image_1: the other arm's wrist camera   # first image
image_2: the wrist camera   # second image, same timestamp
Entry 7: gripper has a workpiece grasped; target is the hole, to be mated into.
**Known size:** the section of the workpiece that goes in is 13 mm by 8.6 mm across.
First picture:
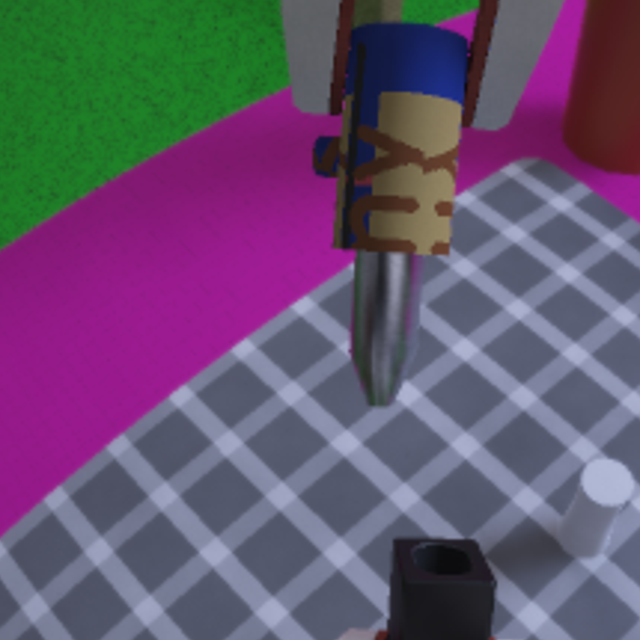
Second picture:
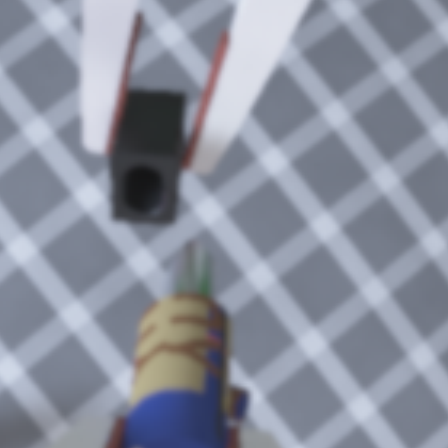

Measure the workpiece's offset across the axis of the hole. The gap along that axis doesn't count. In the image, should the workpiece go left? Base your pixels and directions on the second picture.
Yes
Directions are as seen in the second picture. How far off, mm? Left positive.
-12 mm
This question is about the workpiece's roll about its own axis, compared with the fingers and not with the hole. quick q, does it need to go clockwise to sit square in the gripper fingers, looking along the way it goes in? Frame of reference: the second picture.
no
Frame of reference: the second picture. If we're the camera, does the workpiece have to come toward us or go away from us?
away from us
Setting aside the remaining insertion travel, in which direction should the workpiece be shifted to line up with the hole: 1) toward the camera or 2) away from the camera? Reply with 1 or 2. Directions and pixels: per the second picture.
2
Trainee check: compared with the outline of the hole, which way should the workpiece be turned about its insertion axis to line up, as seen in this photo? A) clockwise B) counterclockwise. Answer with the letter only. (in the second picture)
B
